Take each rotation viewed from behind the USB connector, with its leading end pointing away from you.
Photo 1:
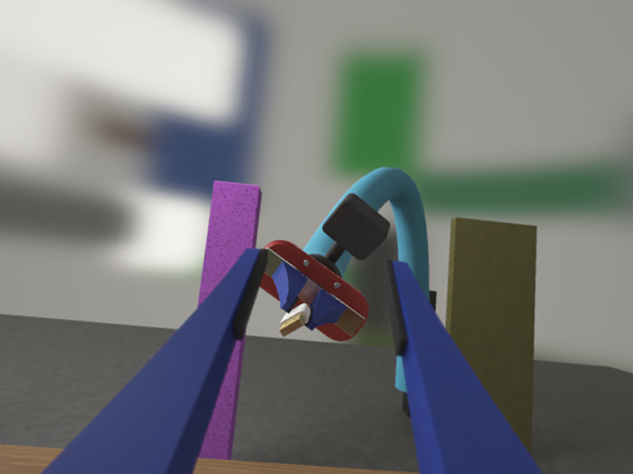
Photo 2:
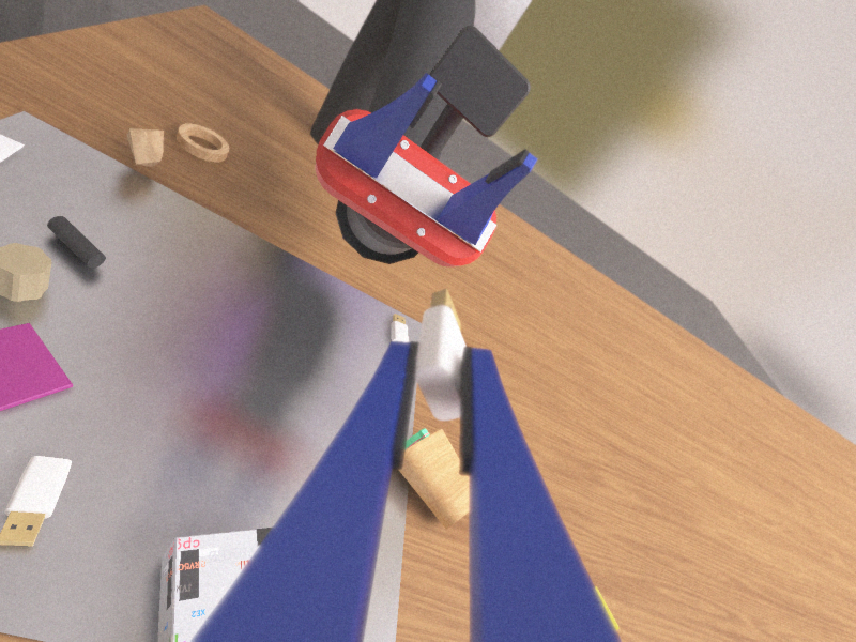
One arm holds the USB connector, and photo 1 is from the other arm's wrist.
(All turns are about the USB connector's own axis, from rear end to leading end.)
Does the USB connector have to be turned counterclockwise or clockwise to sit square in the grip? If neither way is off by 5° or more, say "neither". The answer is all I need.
clockwise
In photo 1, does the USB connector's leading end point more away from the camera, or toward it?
toward
